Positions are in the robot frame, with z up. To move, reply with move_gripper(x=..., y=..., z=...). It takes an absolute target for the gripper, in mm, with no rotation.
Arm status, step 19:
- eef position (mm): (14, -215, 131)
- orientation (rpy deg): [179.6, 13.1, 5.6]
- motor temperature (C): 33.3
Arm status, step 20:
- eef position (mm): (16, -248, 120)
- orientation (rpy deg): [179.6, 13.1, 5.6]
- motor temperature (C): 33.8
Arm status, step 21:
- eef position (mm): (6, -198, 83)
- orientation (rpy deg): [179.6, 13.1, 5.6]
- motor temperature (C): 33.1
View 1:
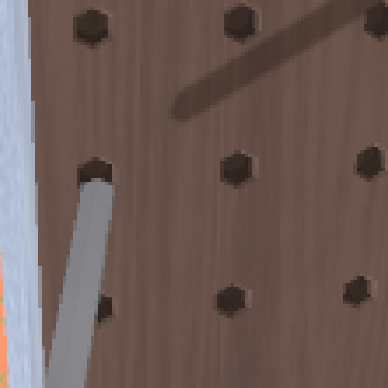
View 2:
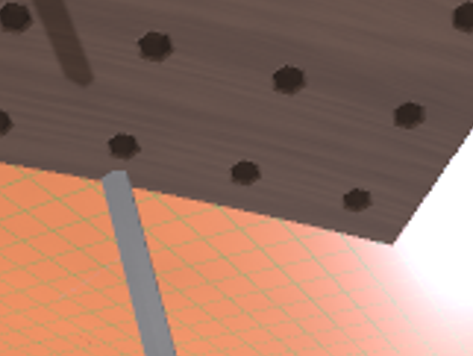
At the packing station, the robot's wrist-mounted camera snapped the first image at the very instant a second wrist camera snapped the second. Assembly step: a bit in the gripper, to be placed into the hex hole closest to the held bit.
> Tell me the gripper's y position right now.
-198

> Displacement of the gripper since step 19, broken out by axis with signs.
(-8, 17, -48)

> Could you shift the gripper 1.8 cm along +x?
move_gripper(x=24, y=-198, z=83)
